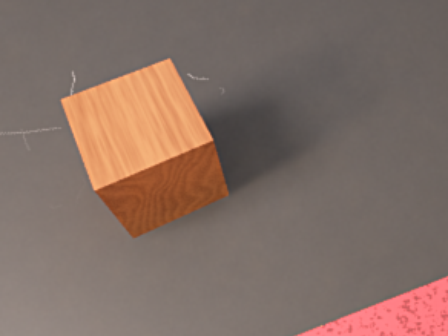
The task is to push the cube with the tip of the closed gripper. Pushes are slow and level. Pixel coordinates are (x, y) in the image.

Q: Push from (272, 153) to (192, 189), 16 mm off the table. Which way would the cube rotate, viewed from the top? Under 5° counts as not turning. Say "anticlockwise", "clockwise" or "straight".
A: clockwise
